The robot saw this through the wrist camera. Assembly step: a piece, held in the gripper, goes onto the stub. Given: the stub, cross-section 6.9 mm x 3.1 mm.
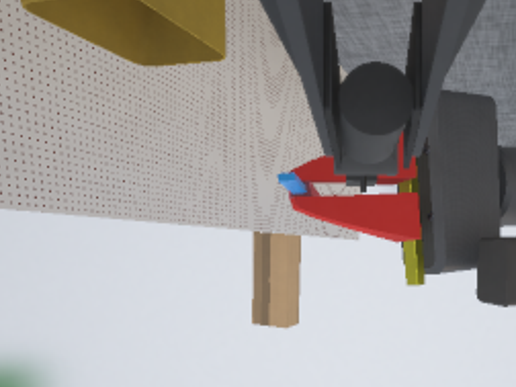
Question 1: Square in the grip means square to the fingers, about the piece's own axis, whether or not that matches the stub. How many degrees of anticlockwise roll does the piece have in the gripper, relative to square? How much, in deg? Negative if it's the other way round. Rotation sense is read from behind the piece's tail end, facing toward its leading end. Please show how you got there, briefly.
Across its leading end, its midline runs from [345, 176] to [375, 176]
Square in the fingers, that would run from [345, 176] to [375, 176]
So it's rolled about 0°
Answer: 0
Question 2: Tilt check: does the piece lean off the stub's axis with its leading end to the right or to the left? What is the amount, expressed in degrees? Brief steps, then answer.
Leading end at [360, 176]
50 mm back along its center line: [366, 149]
If it were straight, that would be at [358, 145]
The difference has a component of 7.3 px to the right
At about 3.39 px/mm, that's 7.3 / 3.39 = 2.2 mm
Its tail end leans asin(2.2 / 50) = 3° that way, so its leading end points to the left
Answer: 3° left
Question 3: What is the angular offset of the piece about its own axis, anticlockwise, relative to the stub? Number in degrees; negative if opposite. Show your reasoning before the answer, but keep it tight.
Across its leading end, its midline runs from [345, 176] to [375, 176]
Matched to the stub, that would run from [346, 177] to [375, 174]
So it's rolled about 5° clockwise
Answer: -5
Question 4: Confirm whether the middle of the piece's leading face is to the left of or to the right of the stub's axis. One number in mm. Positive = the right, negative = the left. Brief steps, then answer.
Leading end at [360, 176], stub at [286, 176]
Gap along the axis ≈ 2.2 mm
Pushed straight on, it lands at [360, 177]
Its miss has a component of 74.4 px to the right
Scale that way ≈ 2.42 px/mm
Offset = 74.4 / 2.42 = 30.7 mm
Answer: 30.7
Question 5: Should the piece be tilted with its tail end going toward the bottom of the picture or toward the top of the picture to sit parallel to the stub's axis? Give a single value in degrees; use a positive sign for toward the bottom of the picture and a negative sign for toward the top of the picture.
-1
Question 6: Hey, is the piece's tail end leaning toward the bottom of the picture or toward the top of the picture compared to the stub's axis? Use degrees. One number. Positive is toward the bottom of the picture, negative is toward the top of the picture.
1
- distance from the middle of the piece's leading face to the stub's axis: 30.7 mm
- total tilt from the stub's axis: 3°
